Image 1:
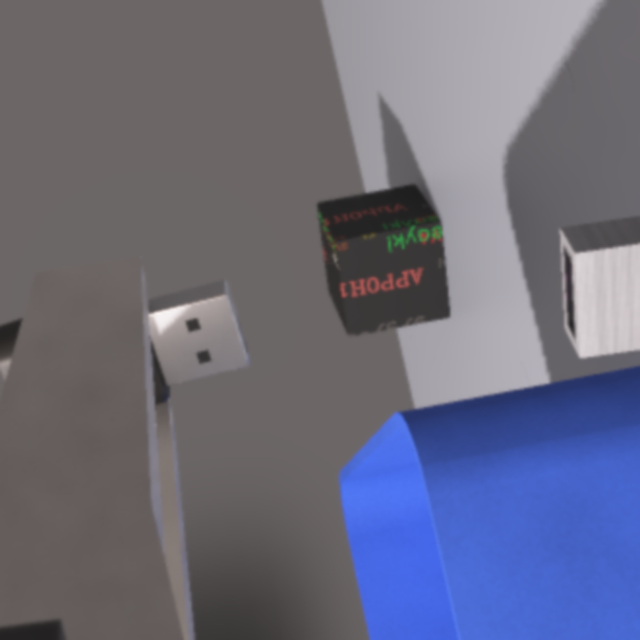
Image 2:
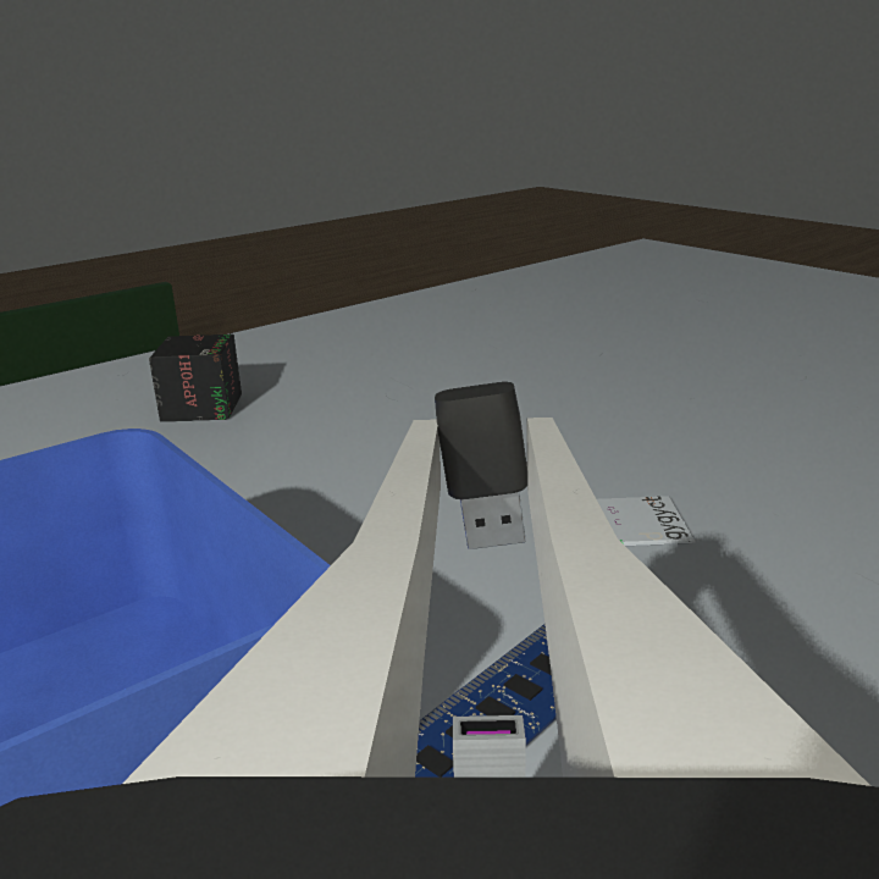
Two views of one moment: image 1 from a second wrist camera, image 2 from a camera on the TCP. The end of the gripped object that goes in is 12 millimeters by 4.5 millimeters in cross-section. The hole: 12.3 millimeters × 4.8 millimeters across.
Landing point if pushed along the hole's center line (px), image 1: [567, 273]
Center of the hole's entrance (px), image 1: [569, 292]
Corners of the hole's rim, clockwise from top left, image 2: [460, 721], [515, 720], [516, 733], [460, 734]
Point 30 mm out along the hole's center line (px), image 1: [348, 325]
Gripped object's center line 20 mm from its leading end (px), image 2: [483, 451]
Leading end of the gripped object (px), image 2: [496, 541]
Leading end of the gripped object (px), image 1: [238, 322]
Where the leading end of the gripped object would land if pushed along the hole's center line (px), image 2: [498, 724]
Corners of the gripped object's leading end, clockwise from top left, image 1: [226, 278], [248, 350], [250, 366], [227, 293]
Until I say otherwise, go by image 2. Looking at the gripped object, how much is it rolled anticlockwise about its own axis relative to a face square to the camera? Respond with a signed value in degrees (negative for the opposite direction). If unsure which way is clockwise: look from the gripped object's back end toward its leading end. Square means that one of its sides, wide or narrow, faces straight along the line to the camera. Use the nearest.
-2.5
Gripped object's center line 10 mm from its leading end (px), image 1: [168, 340]
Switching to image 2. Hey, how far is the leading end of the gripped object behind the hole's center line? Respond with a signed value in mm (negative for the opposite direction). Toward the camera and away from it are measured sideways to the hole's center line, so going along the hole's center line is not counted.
1.1
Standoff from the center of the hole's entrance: 44.7 mm
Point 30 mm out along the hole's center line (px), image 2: [486, 607]
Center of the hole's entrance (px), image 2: [488, 727]
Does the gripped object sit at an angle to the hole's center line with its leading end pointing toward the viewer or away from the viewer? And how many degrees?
Toward, 0.6 deg
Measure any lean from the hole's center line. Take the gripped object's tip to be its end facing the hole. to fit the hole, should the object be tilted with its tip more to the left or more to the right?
left
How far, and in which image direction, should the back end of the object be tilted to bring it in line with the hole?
7.1° to the right
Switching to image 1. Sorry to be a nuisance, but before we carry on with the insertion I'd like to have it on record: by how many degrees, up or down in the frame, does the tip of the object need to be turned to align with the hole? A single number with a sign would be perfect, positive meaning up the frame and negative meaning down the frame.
-5.8°
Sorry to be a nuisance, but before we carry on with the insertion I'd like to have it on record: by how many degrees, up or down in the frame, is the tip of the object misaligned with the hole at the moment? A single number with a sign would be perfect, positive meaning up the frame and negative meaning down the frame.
+5.8°
